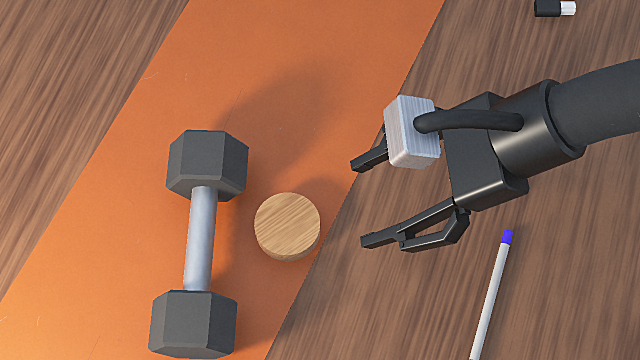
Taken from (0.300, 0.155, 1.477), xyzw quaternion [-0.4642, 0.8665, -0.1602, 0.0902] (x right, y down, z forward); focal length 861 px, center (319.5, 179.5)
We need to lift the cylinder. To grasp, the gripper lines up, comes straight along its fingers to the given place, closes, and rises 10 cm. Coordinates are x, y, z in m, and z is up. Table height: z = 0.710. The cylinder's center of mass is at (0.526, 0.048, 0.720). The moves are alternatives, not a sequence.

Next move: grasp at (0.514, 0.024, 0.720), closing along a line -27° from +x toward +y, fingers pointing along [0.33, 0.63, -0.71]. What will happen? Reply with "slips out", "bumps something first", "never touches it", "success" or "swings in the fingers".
slips out

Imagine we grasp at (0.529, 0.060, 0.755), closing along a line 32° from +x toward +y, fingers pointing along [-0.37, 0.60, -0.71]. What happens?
The fingers miss it, and close on air.
